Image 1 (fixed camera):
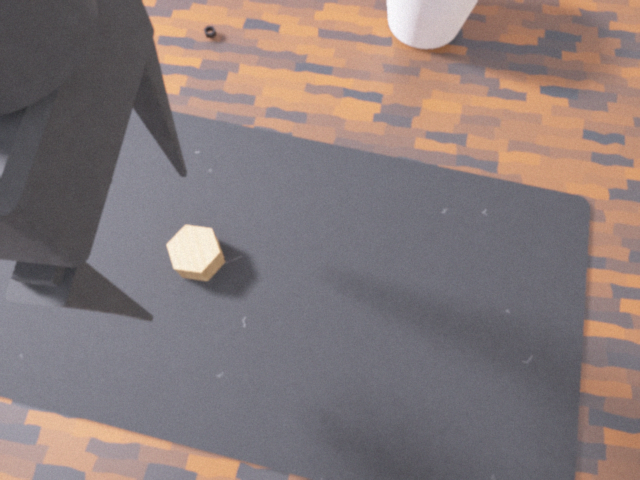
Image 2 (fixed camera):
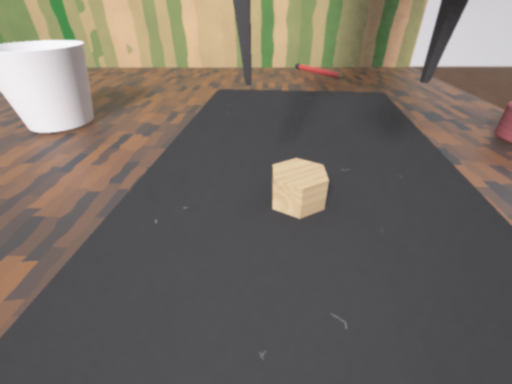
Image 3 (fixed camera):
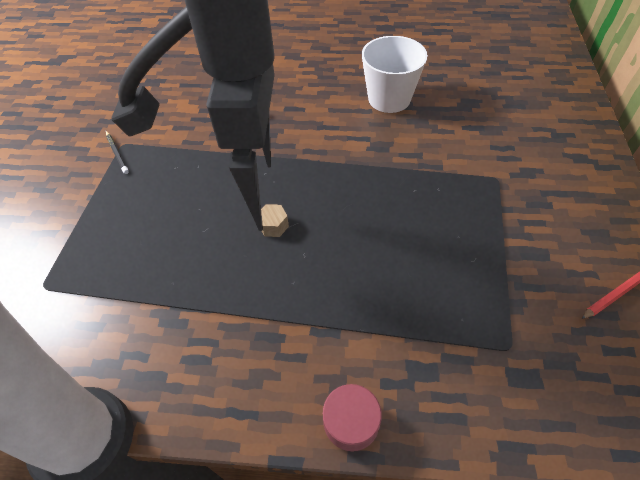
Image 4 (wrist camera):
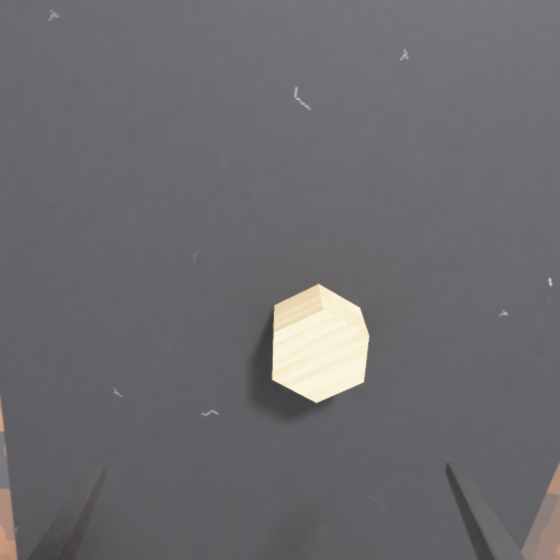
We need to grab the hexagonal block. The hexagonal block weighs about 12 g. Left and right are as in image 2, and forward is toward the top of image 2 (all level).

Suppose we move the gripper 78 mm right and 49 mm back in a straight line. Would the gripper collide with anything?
No.
